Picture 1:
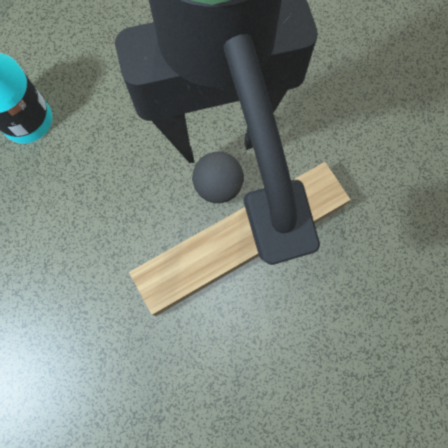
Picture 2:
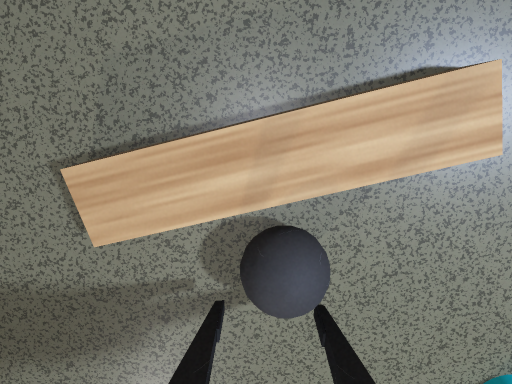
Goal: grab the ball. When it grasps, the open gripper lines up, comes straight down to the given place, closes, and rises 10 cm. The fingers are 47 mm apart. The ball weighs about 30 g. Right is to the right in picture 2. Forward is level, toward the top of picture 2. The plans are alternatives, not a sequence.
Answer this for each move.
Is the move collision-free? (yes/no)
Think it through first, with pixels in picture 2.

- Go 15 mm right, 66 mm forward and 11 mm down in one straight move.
Path of the gripper's tip: [269, 307] to [301, 181]
Height above the table: 25 mm to 14 mm
After 4 mm, a finger hits the ball at [317, 296].
Answer: no

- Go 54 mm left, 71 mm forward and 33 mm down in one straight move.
Path of the gripper's tip: [269, 307] to [174, 162]
Height above the table: 25 mm to -8 mm
After 3 mm, a finger hits the ball at [312, 299].
Answer: no

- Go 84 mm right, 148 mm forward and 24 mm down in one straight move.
Path of the gripper's tip: [269, 307] to [455, 0]
Height above the table: 25 mm to 1 mm
After 18 mm, a finger hits the ball at [240, 272].
Answer: no
